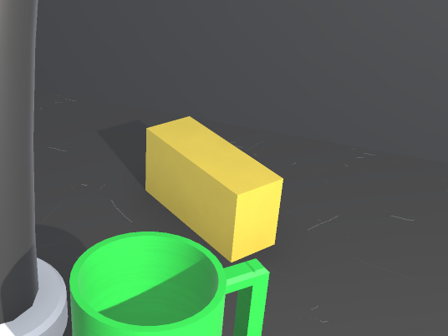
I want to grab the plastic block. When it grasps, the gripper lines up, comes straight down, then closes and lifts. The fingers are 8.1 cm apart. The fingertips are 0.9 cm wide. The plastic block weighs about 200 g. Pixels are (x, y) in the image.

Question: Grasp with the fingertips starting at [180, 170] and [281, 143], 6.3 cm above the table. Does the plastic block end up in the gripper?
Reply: No.
